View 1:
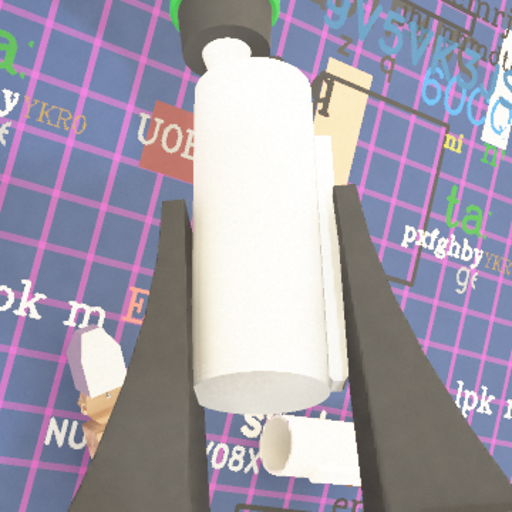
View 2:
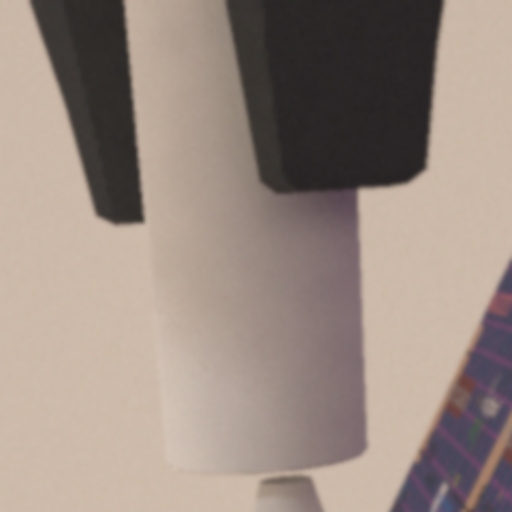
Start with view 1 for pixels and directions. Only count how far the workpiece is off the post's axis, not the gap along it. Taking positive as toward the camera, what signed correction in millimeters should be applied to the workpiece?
+1 mm
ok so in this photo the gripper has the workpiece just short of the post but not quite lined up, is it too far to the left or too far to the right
too far to the right
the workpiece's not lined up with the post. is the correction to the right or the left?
to the left
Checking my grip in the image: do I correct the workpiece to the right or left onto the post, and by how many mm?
Left, 4 mm
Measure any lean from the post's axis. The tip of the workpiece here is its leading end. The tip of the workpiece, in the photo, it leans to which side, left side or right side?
right
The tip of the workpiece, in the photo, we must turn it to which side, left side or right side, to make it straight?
left
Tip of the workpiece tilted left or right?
Right
